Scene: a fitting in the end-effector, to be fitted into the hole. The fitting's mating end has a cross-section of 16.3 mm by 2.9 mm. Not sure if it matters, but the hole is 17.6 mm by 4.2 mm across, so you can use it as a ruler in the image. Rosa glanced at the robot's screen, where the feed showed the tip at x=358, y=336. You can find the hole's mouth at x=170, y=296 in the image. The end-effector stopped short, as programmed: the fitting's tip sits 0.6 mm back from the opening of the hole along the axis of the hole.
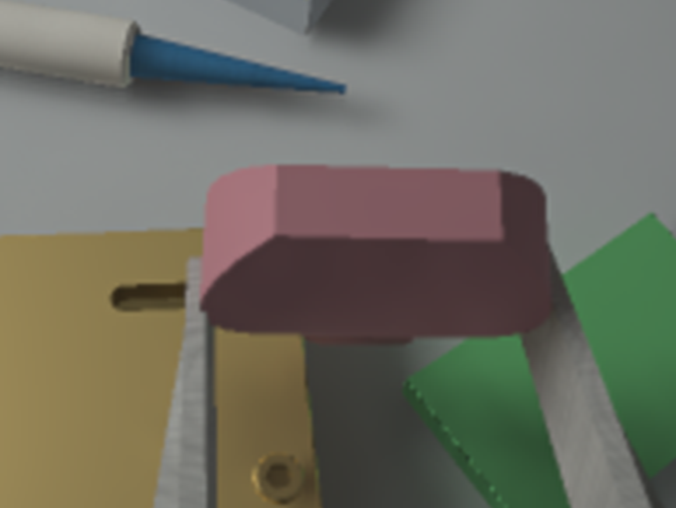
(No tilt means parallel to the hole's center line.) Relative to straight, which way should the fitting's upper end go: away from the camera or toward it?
Its upper end should go away from the camera.
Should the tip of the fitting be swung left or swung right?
It should be swung left.
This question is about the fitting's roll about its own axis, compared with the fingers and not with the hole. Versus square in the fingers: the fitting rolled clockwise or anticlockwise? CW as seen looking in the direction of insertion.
clockwise
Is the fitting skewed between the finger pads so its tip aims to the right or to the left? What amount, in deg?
0°
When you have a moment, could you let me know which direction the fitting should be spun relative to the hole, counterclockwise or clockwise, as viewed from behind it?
Counterclockwise
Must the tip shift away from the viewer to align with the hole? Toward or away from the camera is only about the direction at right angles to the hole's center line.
yes
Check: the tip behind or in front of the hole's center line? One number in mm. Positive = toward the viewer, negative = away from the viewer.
4.1
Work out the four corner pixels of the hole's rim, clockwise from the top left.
x=111, y=285, x=229, y=280, x=231, y=306, x=111, y=312
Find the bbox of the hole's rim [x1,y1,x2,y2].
[111, 280, 231, 312]
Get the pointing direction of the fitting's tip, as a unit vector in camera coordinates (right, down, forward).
[-0.05, 0.47, 0.88]
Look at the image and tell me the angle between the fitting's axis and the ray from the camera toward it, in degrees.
15°
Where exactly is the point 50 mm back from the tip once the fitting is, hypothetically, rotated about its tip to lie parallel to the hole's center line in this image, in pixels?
x=410, y=152
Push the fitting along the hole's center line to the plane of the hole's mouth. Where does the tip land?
x=358, y=338
